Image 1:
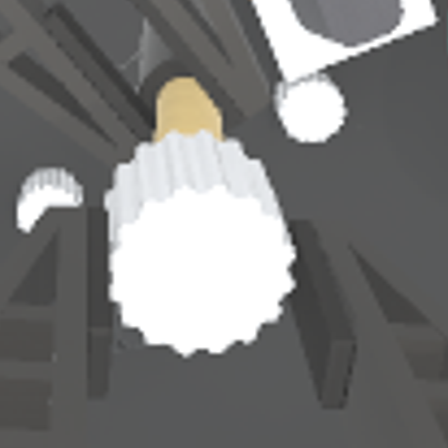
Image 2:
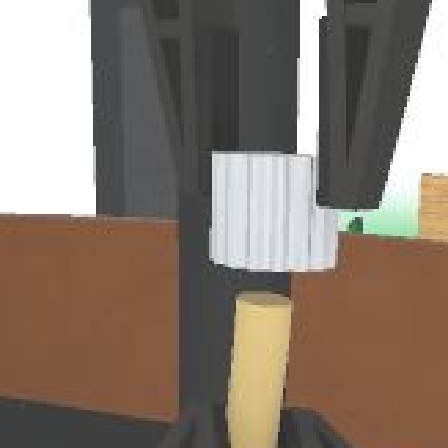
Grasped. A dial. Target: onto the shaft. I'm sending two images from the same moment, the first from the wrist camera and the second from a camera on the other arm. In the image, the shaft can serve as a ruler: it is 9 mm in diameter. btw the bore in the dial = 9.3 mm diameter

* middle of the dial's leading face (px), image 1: [189, 209]
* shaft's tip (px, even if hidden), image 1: [190, 178]
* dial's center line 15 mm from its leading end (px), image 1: [199, 265]
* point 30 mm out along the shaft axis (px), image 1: [192, 290]
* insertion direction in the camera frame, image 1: [0.14, -0.40, 0.91]
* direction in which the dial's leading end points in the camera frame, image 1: [0.07, -0.40, 0.91]
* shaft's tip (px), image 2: [265, 299]
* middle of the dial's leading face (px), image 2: [273, 261]
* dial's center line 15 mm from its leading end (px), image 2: [276, 166]
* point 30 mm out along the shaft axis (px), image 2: [280, 110]
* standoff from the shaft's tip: 6.1 mm
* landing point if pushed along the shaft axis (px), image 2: [270, 298]
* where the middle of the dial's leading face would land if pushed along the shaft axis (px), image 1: [189, 189]
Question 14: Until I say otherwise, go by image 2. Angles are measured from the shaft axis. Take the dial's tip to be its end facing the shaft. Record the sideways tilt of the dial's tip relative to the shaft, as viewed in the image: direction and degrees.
Right, 3.2°
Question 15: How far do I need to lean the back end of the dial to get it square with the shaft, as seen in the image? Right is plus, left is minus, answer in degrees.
3.2°
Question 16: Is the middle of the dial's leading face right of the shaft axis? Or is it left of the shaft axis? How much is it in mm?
right, 0.8 mm
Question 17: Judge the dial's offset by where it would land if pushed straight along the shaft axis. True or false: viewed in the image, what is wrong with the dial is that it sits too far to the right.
True
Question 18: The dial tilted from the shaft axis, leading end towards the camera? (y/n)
yes
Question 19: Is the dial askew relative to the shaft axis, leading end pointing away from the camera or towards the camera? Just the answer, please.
towards
